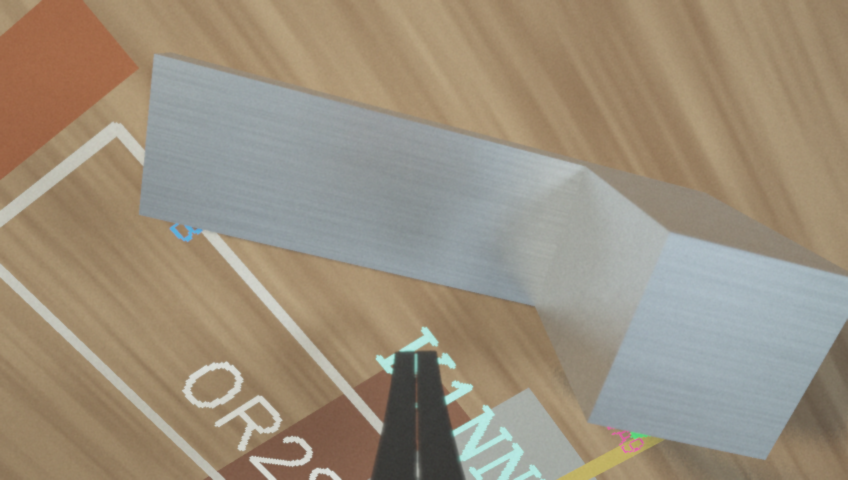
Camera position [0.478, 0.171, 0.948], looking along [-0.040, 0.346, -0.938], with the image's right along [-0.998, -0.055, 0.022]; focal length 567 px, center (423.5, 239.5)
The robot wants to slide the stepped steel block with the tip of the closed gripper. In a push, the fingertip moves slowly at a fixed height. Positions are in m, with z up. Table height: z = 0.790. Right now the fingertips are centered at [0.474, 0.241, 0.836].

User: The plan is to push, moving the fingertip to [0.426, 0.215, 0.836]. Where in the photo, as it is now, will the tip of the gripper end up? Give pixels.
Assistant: [642, 264]

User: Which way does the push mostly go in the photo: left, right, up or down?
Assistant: right

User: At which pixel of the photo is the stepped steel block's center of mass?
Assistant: [556, 253]

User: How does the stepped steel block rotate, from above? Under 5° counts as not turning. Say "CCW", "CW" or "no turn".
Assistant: no turn

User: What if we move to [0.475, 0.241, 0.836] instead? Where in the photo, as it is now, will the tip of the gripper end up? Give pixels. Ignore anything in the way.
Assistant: [413, 360]

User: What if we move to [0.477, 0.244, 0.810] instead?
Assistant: [402, 318]

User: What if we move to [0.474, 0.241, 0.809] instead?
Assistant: [415, 305]
